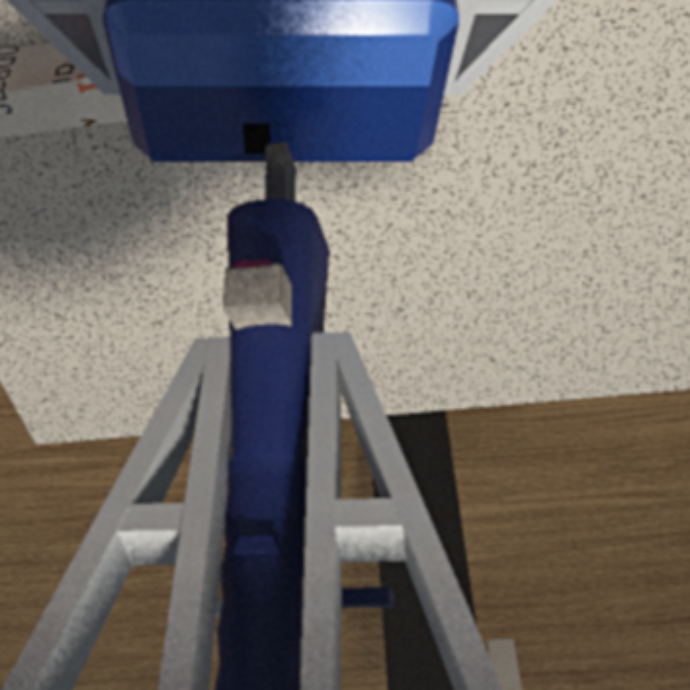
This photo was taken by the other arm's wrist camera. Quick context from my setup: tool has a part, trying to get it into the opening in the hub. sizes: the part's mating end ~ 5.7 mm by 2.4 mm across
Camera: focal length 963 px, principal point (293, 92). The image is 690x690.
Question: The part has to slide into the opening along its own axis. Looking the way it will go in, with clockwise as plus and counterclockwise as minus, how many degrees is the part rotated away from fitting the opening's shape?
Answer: -12°

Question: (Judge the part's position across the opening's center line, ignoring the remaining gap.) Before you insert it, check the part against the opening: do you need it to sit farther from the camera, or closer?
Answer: Closer

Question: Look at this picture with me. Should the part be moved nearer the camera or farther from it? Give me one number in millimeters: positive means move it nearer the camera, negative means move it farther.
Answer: +3.2 mm

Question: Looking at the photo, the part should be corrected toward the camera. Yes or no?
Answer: Yes

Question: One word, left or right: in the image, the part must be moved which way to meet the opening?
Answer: left
